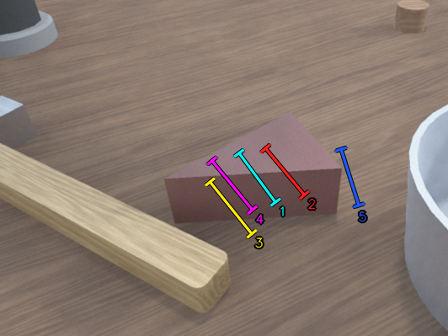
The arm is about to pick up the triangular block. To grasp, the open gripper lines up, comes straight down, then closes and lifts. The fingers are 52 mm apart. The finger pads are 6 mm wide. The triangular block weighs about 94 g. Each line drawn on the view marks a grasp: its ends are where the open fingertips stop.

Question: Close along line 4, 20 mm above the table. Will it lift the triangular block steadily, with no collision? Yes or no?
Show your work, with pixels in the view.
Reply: Open fingertips: [212, 160] and [252, 209]
Way in: clear.
The fingers overlap it by 15 mm from their tips.
Width at the pads: 27 mm
Once gripped, the pads press on it about 20° from head-on.
Weight: about 94 g
Center of mass: [267, 173], 25 mm horizontally from the middle of where it's gripped
The pads can hold that.
Answer: Yes
